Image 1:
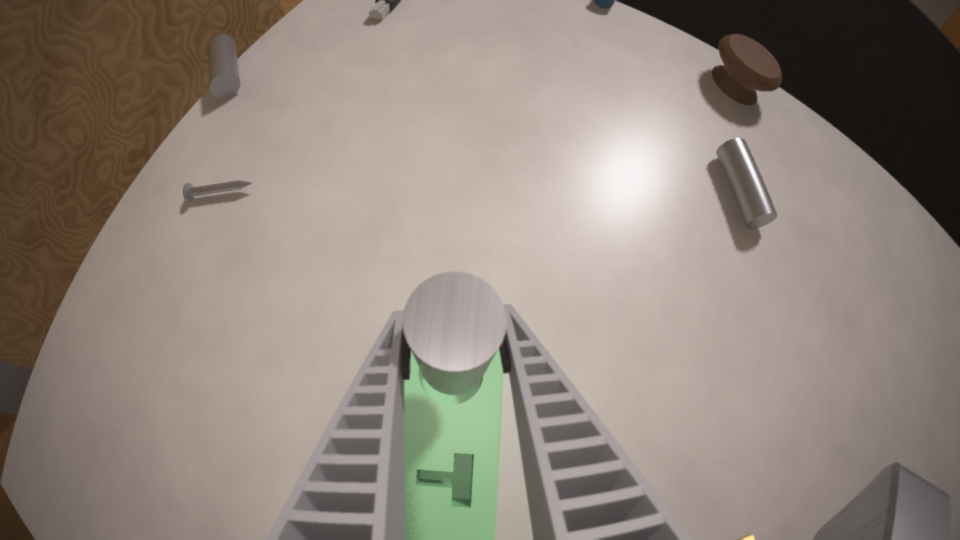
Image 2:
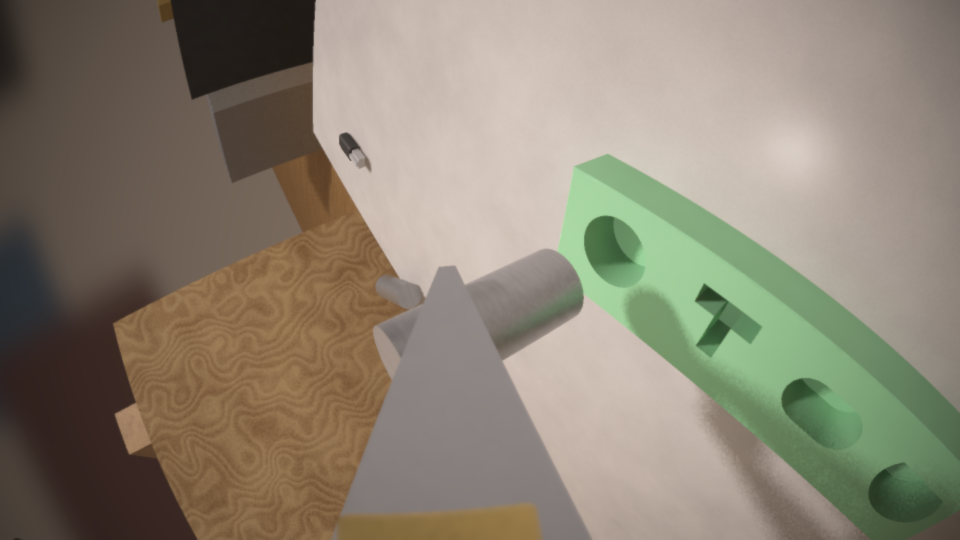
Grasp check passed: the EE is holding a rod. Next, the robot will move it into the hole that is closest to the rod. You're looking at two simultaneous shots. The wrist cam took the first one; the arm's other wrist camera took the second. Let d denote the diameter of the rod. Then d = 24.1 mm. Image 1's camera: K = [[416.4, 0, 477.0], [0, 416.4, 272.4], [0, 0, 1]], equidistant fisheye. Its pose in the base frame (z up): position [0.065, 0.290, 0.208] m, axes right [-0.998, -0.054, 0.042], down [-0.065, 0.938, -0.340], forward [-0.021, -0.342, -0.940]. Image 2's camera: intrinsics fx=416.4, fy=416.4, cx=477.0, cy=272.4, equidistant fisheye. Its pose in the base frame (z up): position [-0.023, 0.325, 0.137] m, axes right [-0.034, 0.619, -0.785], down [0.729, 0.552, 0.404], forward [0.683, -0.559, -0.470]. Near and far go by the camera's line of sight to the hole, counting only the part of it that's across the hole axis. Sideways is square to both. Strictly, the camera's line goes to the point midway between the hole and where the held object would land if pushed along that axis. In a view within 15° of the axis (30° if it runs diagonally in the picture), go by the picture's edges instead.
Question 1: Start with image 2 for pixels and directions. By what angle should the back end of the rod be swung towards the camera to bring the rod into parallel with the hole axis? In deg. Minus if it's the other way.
0.4
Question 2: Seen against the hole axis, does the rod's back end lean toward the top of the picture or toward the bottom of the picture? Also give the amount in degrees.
Up, 2.6°
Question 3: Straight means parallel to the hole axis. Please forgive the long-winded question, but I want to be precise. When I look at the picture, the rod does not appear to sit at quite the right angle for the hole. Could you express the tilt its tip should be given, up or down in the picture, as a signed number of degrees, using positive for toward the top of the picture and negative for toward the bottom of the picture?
+2.6°
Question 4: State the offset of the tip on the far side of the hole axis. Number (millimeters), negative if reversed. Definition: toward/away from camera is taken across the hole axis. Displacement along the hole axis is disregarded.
-1
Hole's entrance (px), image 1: (450, 372)
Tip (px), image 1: (453, 362)
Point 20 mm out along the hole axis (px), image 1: (449, 367)
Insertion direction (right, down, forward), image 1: [-0.04, 0.34, 0.94]
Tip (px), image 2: (555, 284)
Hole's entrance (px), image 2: (613, 252)
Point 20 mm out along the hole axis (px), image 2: (578, 275)
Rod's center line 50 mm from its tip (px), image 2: (417, 356)
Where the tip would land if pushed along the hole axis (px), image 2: (612, 248)
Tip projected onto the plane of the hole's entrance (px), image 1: (454, 371)
